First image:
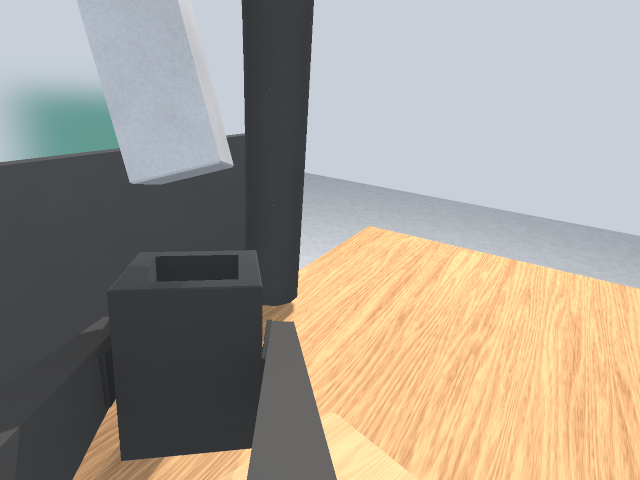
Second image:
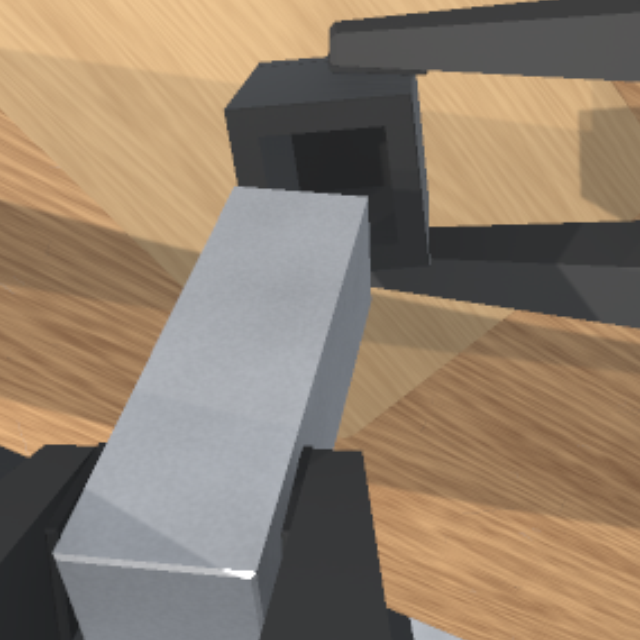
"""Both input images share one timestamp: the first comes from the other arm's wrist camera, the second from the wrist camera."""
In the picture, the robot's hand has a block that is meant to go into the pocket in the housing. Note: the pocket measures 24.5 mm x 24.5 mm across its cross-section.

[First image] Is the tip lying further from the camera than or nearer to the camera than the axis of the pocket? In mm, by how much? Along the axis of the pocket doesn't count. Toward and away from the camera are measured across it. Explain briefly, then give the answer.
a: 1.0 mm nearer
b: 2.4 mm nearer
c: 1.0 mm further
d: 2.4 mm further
The first image: tip at (187, 174), pocket at (193, 266)
The second image: tip at (306, 244), pocket at (330, 191)
Let g be the gap along the axis, d the offset away from the first image's camera, and s the offset to the right in the first image
s ≈ -0.9 mm
In the first image it looks 25.0 mm out along the axis: 0.96 g + 0.28 d = 25.0
In the second image it looks -1.7 mm across the axis (right is positive): -0.88 d - 0.47 s = -1.7
Solving: g = 25.3 mm, d = 2.4 mm
Answer: d
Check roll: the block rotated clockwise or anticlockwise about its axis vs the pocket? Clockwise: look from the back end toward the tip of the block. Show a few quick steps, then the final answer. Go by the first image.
Across its tip, its midline runs from (148, 184) to (226, 165)
Matched to the pocket, that would run from (146, 184) to (226, 165)
So it's rolled about 7° clockwise
Answer: Clockwise
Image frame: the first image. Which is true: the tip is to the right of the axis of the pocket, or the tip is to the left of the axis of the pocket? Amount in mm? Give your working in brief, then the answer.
Tip at (187, 174), pocket at (193, 266)
Gap along the axis ≈ 25.3 mm
Pushed straight in, it lands at (190, 264)
Its miss has a component of 3.2 px to the left
Scale that way ≈ 3.7 px/mm
Offset = 3.2 / 3.7 = 0.9 mm
Answer: Left, 0.9 mm
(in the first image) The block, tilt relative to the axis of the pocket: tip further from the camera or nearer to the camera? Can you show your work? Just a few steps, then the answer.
If it were straight, the block would be seen about 85° from end-on
It's seen about 95° from end-on
Its back end leans 95 - 85 = 10° further from the camera, so its tip points nearer to the camera
Answer: Nearer
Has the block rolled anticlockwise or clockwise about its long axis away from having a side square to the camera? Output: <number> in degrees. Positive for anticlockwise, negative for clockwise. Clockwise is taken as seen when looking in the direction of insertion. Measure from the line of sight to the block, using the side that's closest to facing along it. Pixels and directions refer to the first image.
-13
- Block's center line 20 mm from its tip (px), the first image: (166, 100)
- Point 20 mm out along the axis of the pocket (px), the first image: (191, 195)
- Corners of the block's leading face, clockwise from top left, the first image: (133, 183), (219, 163), (232, 167), (160, 184)
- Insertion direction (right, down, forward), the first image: [-0.03, 0.97, 0.22]
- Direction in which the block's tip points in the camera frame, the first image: [0.23, 0.96, 0.12]
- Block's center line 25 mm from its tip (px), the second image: (272, 337)
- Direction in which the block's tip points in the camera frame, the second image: [0.08, -0.63, 0.78]
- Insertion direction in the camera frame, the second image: [-0.05, -0.41, 0.91]
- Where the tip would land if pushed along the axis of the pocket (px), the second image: (319, 197)
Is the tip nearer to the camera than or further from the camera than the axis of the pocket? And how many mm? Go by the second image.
Further, 1.9 mm
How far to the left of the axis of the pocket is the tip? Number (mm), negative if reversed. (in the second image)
+1.7
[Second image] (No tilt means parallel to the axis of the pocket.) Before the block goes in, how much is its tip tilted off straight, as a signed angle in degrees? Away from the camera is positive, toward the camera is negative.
-16°
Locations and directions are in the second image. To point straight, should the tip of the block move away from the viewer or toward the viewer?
away
